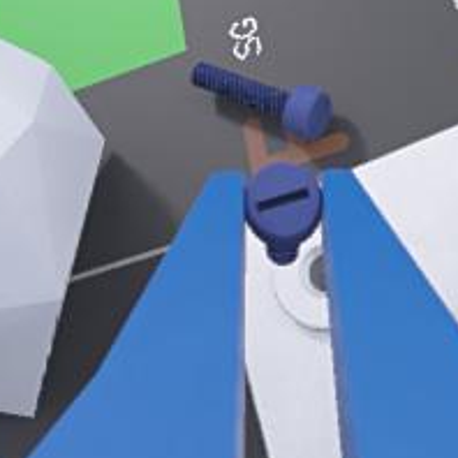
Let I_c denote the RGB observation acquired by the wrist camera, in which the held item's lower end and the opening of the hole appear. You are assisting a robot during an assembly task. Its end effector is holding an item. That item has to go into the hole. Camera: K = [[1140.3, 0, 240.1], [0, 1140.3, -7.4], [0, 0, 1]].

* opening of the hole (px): x=324, y=270
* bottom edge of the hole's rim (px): x=325, y=290
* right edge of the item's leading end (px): x=299, y=248
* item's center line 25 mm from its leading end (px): x=283, y=205
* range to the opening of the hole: 18.2 cm
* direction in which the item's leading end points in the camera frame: [0.03, 0.41, 0.91]
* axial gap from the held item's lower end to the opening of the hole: 19.2 mm
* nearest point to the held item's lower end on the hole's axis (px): x=281, y=233
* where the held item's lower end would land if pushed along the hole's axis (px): x=325, y=284

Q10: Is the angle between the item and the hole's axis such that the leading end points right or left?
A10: left

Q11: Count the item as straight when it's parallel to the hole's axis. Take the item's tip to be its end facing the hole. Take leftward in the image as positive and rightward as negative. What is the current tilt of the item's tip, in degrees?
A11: 20°

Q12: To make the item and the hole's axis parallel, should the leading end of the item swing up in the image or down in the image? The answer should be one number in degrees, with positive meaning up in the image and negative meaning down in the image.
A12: -6

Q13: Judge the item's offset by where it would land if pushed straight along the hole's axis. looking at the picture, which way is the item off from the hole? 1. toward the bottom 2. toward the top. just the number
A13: 1

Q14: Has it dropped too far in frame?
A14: Yes

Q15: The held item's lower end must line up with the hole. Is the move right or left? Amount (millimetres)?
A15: 0.0 mm
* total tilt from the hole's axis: 21 deg
